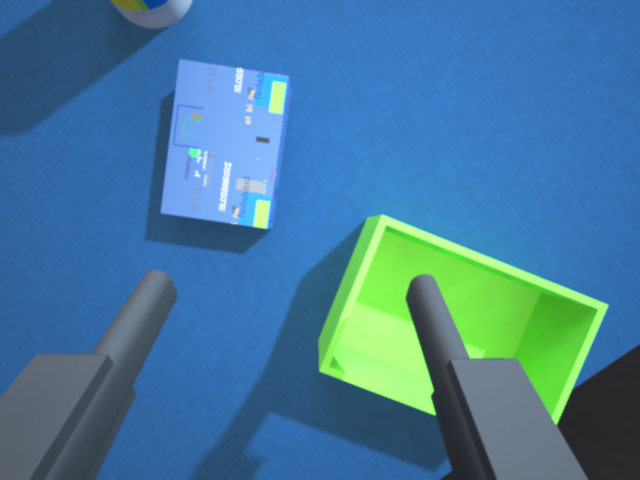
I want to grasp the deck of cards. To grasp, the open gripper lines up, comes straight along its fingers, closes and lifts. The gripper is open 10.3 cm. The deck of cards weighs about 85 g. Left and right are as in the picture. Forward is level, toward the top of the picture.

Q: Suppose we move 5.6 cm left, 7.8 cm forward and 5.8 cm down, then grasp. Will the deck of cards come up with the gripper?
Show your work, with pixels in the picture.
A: Open fingertips: (129, 142) and (292, 146)
Their height above the table: 0.6 cm
Way in: clear.
The fingers overlap it by 2.1 cm from their tips.
Width at the pads: 6.5 cm
Once gripped, the pads press on it about 5° from head-on.
Weight: about 85 g
Center of mass: (228, 149)
The pads can hold that.
Answer: Yes.

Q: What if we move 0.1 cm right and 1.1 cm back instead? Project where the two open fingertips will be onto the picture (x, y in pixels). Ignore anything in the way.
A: (178, 309) and (409, 312)

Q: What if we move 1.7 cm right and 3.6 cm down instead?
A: (237, 272) and (417, 274)

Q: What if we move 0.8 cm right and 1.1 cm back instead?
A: (195, 308) and (424, 311)
